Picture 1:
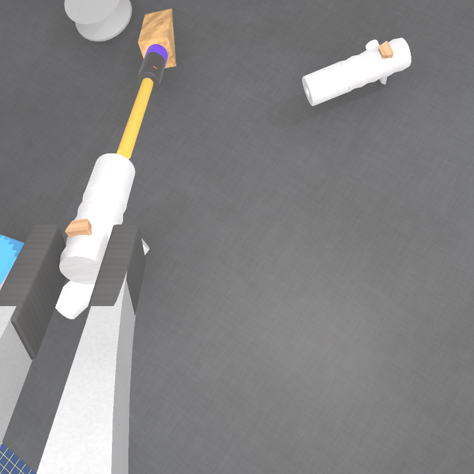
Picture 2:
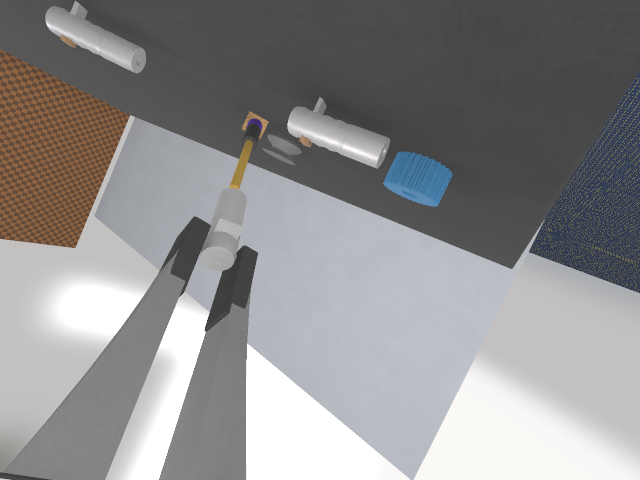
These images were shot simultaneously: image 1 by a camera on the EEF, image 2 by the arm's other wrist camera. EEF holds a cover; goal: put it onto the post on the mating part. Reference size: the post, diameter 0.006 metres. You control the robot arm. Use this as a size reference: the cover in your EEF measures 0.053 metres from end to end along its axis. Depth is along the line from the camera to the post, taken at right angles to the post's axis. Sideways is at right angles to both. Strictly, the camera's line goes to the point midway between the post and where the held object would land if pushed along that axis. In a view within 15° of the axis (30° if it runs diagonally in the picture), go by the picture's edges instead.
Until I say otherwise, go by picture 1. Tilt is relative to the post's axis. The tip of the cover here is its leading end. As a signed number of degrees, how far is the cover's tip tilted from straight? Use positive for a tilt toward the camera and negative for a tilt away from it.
+3°
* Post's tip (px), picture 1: [123, 154]
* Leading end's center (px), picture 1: [115, 168]
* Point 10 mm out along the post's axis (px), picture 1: [119, 168]
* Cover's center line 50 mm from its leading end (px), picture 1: [85, 263]
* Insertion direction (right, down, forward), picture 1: [0.01, -0.69, 0.72]
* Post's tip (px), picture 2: [234, 188]
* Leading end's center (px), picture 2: [233, 199]
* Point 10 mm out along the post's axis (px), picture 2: [231, 197]
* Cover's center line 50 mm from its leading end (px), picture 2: [218, 254]
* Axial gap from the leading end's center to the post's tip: 10.5 mm
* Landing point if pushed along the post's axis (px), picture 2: [236, 190]
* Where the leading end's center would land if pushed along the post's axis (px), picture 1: [120, 154]
